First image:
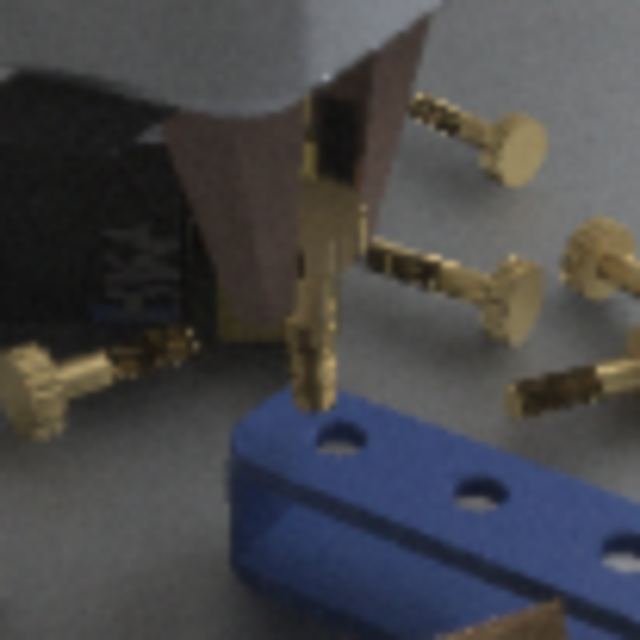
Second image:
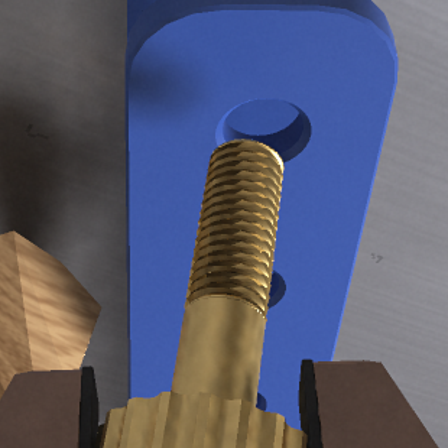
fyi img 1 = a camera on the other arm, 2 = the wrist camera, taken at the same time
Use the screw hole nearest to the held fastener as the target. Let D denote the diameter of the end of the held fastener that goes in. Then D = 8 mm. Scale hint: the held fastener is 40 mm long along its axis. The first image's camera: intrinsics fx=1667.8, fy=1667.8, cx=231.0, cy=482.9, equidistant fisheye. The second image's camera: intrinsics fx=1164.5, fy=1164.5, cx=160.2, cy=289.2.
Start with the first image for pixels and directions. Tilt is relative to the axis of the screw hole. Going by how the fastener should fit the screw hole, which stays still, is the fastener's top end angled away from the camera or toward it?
The top end is angled 9 degrees toward the camera.
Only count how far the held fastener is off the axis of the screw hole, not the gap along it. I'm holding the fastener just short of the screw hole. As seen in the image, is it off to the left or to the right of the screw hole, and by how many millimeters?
To the left, 4.3 mm
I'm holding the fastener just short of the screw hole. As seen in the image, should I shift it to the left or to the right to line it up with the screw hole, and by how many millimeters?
To the right, 4.3 mm
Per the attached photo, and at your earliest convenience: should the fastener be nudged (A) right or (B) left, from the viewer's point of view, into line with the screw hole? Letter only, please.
A
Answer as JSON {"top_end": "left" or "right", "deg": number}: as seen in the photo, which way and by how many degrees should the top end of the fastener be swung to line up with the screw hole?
{"top_end": "right", "deg": 3}
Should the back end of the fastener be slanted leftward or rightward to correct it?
It should be slanted rightward.
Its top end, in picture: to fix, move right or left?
right
